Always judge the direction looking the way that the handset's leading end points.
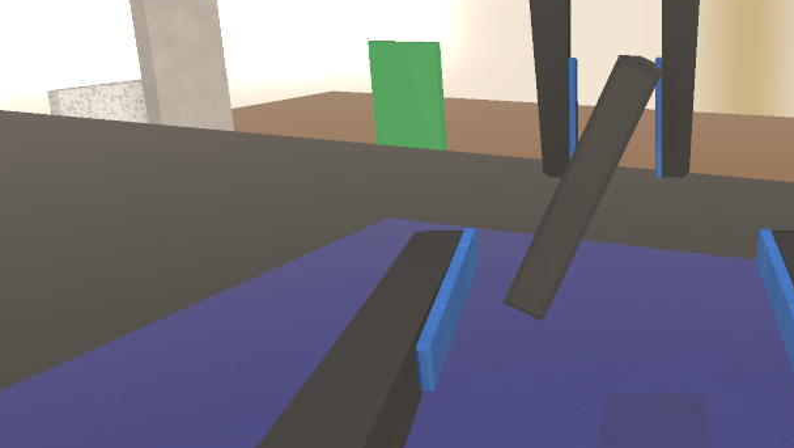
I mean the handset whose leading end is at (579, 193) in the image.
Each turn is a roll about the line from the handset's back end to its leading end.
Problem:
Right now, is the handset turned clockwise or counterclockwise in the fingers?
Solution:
Counterclockwise
